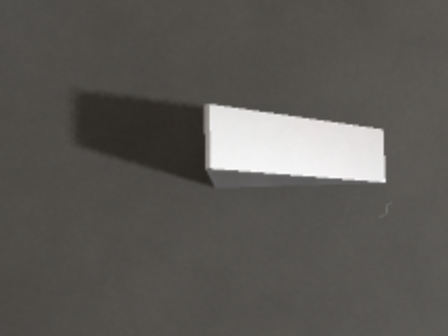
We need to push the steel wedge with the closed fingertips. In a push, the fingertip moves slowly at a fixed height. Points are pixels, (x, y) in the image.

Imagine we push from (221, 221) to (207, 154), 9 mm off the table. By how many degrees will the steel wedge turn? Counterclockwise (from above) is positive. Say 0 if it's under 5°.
-27
